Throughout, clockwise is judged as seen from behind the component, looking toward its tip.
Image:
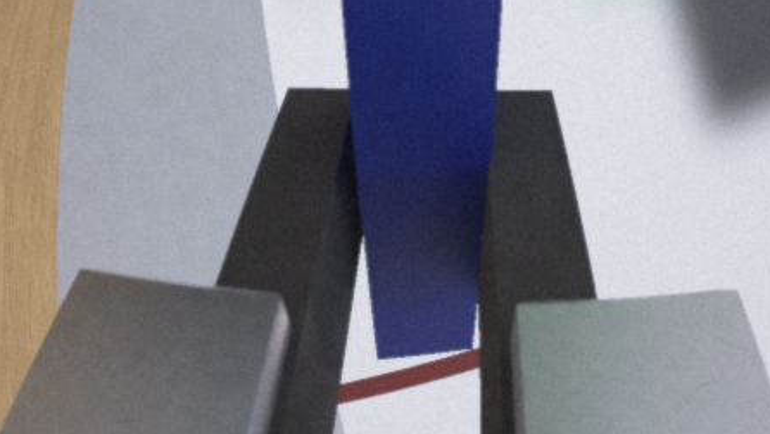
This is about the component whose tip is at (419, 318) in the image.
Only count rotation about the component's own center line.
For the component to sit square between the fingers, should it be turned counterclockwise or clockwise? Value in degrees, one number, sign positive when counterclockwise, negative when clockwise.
-10.1
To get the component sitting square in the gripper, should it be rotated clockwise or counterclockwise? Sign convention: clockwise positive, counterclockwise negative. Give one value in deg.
10.1
